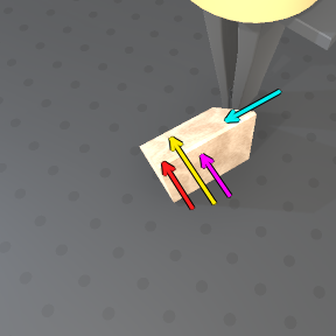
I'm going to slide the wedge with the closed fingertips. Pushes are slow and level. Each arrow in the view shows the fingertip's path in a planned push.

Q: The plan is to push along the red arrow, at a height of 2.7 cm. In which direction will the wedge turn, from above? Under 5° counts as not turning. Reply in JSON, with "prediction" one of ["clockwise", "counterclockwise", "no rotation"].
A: {"prediction": "clockwise"}

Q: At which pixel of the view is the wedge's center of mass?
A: (197, 148)

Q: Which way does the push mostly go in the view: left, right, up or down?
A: up
